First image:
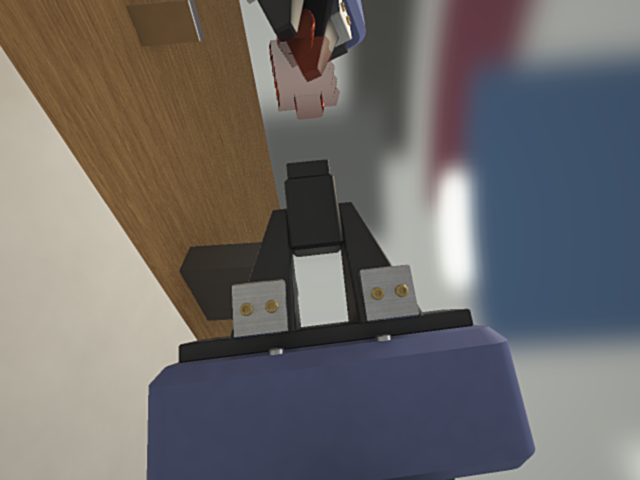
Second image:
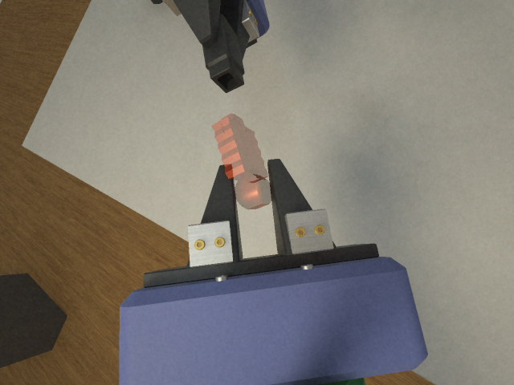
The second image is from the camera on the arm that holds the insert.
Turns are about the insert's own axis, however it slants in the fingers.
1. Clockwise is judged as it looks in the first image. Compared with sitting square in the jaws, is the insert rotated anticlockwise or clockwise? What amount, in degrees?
30° clockwise
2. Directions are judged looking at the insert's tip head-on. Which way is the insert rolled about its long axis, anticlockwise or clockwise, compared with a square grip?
Clockwise
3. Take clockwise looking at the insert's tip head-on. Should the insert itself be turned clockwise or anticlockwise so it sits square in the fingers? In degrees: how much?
30° anticlockwise
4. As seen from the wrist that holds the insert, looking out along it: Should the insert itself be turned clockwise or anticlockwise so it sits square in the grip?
Clockwise
